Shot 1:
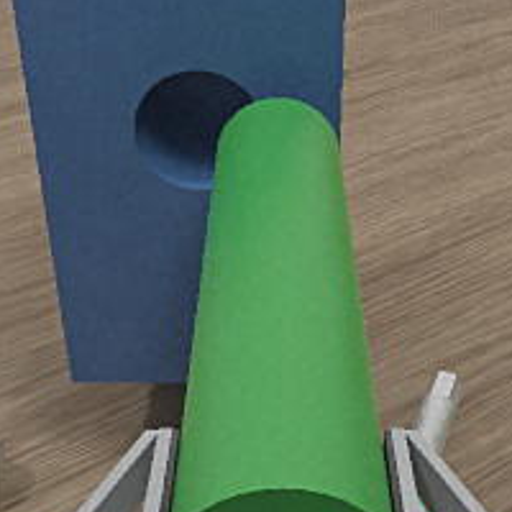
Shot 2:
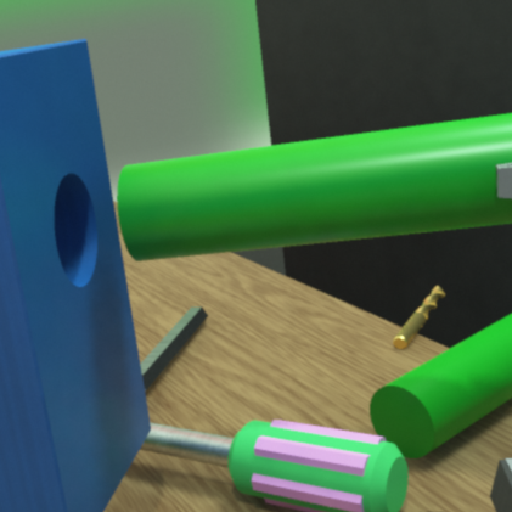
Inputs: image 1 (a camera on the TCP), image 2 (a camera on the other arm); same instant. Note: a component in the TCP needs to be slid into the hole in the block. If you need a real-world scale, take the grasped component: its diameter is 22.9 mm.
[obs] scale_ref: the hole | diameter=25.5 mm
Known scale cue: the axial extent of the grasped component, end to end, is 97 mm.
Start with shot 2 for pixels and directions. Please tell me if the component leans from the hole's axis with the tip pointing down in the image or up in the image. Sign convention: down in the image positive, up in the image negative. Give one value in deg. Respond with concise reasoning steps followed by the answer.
Tip at (133, 213)
50 mm back along its center line: (347, 188)
If it were straight, that would be at (347, 194)
The difference has a component of 6.5 px up in the image
At about 4.54 px/mm, that's 6.5 / 4.54 = 1.4 mm
Its tail end leans asin(1.4 / 50) = 2° that way, so its tip points down in the image
So: 2

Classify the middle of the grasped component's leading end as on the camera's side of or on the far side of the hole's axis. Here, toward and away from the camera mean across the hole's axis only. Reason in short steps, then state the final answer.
Shot 2: tip at (133, 213), hole at (76, 230)
Shot 1: tip at (278, 155), hole at (199, 132)
Let g be the gap along the axis, d the offset away from shot 2's camera, and s the offset downward in shot 2
s ≈ -2.7 mm
In shot 2 it looks 13.7 mm out along the axis: 0.93 g + 0.37 d = 13.7
In shot 1 it looks 15.3 mm across the axis (right is positive): 1.0 d - 0.02 s = 15.3
Solving: g = 8.7 mm, d = 15.2 mm
So: far side
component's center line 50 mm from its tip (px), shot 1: (279, 304)
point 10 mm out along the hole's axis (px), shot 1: (195, 155)
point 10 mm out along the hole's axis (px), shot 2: (119, 226)
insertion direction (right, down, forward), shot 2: [-0.96, 0.06, 0.28]
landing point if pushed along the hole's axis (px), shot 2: (99, 216)
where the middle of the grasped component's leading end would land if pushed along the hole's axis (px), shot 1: (278, 135)

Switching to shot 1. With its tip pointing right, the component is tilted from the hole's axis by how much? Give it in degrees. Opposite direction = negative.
0
